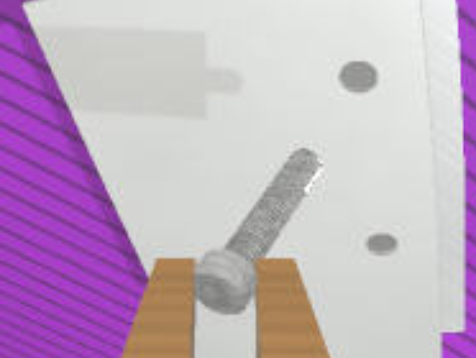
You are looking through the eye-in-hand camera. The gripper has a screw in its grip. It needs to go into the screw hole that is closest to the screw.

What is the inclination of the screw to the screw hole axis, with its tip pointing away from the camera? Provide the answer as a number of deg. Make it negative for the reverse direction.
1

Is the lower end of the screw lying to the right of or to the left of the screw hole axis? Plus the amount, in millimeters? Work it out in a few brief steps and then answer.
Tip at (306, 161), screw hole at (358, 77)
Gap along the axis ≈ 23.0 mm
Pushed straight in, it lands at (314, 91)
Its miss has a component of 43.7 px to the left
Scale that way ≈ 5.1 px/mm
Offset = 43.7 / 5.1 = 8.6 mm
So: left, 8.6 mm

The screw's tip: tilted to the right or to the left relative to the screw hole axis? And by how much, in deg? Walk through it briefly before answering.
Tip at (306, 161)
30 mm back along its center line: (229, 274)
If it were straight, that would be at (293, 290)
The difference has a component of 65.2 px to the left
At about 6.86 px/mm, that's 65.2 / 6.86 = 9.5 mm
Its tail end leans asin(9.5 / 30) = 18° that way, so its tip points to the right
So: right, 18°

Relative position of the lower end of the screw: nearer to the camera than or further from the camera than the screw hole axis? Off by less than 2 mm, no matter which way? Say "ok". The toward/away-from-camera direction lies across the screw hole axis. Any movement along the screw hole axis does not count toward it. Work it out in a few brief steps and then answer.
Tip at (306, 161), screw hole at (358, 77)
Gap along the axis ≈ 23.0 mm
Pushed straight in, it lands at (314, 91)
Its miss has a component of 17.2 px further from the camera
Scale that way ≈ 4.24 px/mm
Offset = 17.2 / 4.24 = 4.1 mm
So: further

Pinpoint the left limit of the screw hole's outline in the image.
(339, 75)

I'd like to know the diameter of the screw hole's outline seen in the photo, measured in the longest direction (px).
39 px

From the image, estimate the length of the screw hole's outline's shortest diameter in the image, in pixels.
32 px

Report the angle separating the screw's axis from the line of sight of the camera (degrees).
42°

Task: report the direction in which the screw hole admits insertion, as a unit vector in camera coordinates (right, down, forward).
[0.12, -0.79, 0.60]

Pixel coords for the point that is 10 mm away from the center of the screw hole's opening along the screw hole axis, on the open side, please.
(358, 104)

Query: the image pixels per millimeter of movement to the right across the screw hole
5.1
